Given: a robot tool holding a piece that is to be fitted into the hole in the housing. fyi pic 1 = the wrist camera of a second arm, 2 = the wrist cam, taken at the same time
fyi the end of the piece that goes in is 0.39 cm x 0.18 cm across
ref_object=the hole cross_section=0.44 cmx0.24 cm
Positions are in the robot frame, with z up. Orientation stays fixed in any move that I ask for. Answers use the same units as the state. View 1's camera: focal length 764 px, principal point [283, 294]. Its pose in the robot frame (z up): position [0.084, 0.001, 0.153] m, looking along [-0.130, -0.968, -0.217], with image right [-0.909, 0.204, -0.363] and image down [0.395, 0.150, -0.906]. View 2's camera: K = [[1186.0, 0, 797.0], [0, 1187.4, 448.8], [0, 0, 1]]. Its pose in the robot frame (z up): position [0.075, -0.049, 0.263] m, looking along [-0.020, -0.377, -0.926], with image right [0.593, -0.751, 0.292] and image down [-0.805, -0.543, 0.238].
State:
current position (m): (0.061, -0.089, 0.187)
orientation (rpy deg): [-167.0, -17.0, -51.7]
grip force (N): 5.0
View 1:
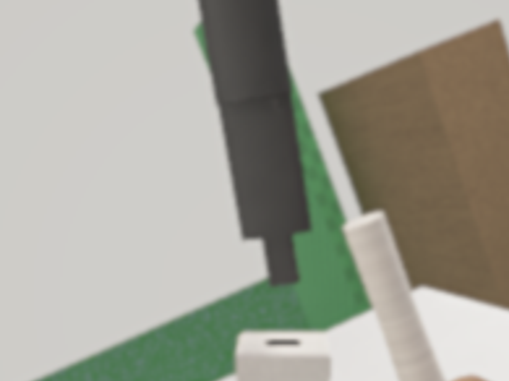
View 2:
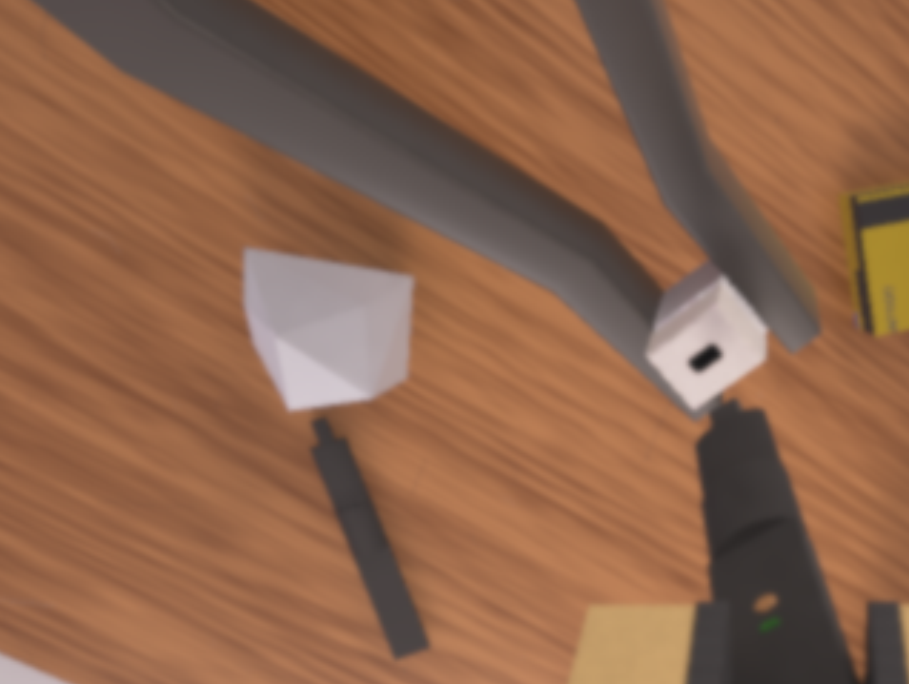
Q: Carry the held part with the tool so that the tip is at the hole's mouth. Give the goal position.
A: (0.064, -0.085, 0.181)
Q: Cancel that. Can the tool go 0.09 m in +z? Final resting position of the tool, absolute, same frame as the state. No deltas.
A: (0.061, -0.089, 0.277)
